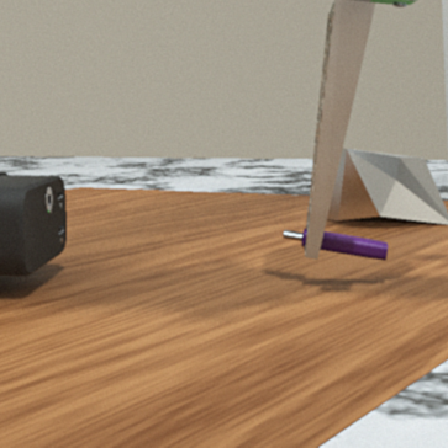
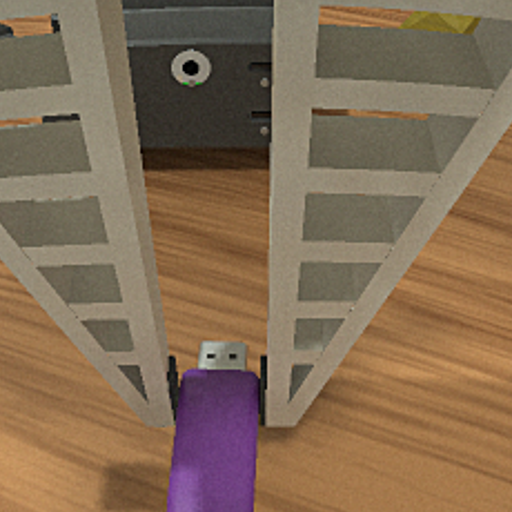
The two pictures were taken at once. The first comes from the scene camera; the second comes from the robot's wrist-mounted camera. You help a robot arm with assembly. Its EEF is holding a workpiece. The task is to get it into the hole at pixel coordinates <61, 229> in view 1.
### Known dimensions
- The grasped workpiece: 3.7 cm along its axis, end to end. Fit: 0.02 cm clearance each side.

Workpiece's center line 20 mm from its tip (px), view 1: [338, 243]
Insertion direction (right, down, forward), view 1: [-0.96, 0.03, 0.27]
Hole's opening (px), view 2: [264, 116]
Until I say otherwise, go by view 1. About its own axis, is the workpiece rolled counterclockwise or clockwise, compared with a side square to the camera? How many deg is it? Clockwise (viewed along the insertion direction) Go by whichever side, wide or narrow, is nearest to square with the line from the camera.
8° counterclockwise
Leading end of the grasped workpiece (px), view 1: [283, 233]
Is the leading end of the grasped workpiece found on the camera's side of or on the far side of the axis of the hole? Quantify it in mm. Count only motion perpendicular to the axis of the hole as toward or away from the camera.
6 mm to the camera's side
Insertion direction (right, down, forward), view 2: [0.02, -0.78, 0.62]
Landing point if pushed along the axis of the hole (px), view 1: [57, 232]
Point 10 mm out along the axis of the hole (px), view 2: [264, 133]
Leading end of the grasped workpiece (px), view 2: [223, 345]
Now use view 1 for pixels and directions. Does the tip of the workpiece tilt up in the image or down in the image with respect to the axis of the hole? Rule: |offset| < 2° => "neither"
Up
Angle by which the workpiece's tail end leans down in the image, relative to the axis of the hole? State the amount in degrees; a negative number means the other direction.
10
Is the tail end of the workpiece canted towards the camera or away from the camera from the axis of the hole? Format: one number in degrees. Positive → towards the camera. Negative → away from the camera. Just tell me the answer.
1
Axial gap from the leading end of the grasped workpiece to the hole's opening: 87 mm
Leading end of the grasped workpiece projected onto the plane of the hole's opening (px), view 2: [239, 116]
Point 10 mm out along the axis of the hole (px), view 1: [85, 230]
